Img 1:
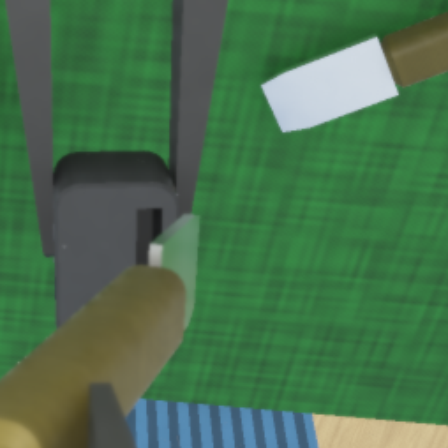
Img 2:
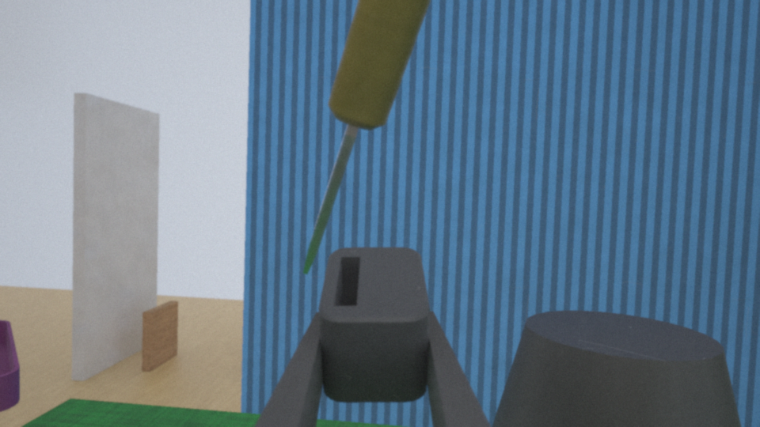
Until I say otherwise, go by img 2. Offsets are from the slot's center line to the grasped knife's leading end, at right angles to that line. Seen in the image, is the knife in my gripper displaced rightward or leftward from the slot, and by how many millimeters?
Leftward, 8.7 mm

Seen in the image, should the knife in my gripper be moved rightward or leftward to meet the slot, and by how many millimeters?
Rightward, 8.7 mm

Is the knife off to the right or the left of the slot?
It's off to the left.

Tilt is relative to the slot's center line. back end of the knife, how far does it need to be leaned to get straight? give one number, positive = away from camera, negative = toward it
+11°

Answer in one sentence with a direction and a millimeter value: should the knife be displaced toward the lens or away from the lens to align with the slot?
It should be displaced 4.2 mm away from the lens.

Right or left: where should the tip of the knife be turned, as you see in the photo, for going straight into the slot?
right

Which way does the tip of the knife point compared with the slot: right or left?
Left

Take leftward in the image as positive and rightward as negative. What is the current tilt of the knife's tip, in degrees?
18°

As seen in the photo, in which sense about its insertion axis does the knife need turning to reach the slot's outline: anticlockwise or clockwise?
anticlockwise

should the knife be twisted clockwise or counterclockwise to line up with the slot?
counterclockwise
